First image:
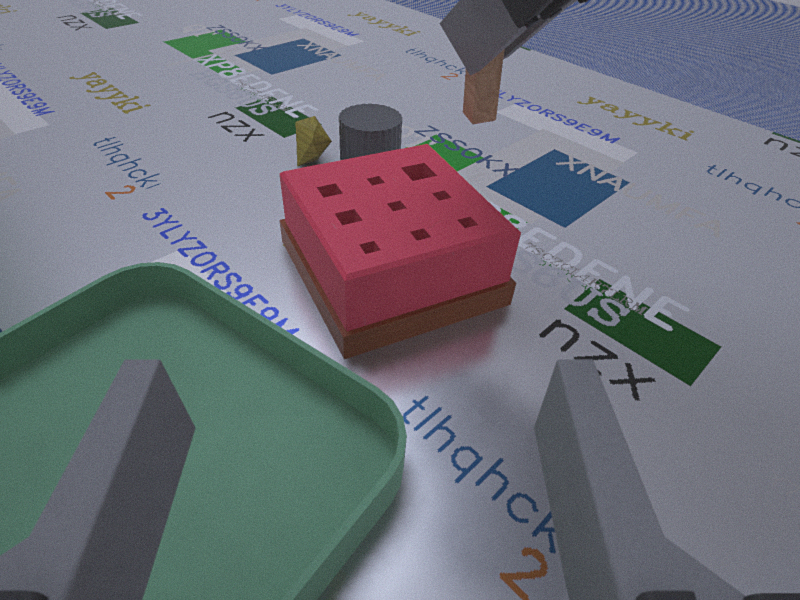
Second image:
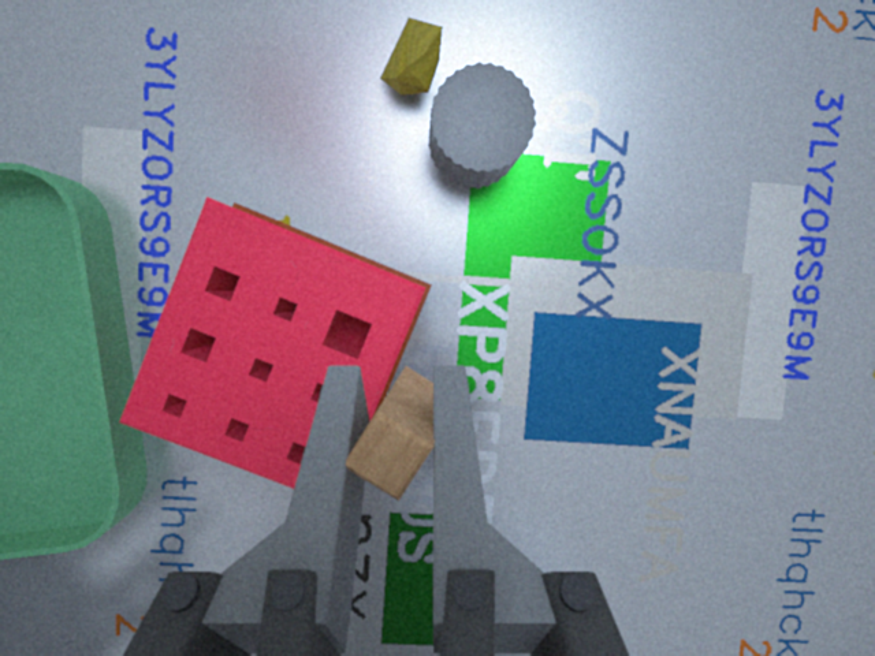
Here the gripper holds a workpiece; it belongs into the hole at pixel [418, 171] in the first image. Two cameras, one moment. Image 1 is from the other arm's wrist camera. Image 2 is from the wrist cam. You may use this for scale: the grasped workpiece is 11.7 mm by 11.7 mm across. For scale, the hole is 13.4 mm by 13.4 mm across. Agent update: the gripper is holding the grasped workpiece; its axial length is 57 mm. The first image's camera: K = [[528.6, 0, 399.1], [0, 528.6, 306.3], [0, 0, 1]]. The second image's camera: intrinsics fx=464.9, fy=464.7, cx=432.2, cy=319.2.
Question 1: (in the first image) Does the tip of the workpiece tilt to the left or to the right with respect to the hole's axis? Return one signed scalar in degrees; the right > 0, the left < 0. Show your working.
Tip at (479, 117)
20 mm back along its center line: (483, 74)
If it were straight, that would be at (485, 73)
The difference has a component of 2.7 px to the left
At about 2.31 px/mm, that's 2.7 / 2.31 = 1.2 mm
Its tail end leans asin(1.2 / 20) = 3° that way, so its tip points to the right
=> 3
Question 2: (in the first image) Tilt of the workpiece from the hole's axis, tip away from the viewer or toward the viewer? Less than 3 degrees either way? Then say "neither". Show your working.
Tip at (479, 117)
20 mm back along its center line: (483, 74)
If it were straight, that would be at (485, 73)
The difference has a component of 0.7 px toward the viewer
At about 0.85 px/mm, that's 0.7 / 0.85 = 0.8 mm
Its tail end leans asin(0.8 / 20) = 2° that way, so its tip points away from the viewer
=> neither
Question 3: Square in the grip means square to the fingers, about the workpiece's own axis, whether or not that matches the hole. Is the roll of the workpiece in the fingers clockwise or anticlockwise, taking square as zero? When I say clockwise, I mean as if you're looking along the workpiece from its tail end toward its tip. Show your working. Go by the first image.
Across its tip, its midline runs from (468, 119) to (489, 116)
Square in the fingers, that would run from (472, 121) to (485, 113)
So it's rolled about 32° clockwise
=> clockwise
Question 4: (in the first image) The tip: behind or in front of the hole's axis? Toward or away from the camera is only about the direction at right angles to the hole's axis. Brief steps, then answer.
Tip at (479, 117), hole at (418, 171)
Gap along the axis ≈ 24.9 mm
Pushed straight in, it lands at (471, 166)
Its miss has a component of 10.4 px away from the viewer
Scale that way ≈ 1.03 px/mm
Offset = 10.4 / 1.03 = 10.1 mm
=> behind
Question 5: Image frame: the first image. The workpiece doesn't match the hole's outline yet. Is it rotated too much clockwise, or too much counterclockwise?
It's rotated too much clockwise.
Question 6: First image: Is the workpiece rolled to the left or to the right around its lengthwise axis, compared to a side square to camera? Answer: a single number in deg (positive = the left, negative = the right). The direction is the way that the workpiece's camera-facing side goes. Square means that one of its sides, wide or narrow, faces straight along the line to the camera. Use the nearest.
-25
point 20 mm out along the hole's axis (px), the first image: (421, 132)
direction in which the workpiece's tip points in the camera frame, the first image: [0.02, 0.69, 0.72]
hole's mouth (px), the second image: (347, 334)
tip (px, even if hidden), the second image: (412, 392)
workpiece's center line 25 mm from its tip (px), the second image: (404, 412)
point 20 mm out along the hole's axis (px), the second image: (337, 340)
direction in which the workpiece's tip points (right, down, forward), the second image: [0.03, -0.04, 1.00]
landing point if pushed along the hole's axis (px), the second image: (412, 376)
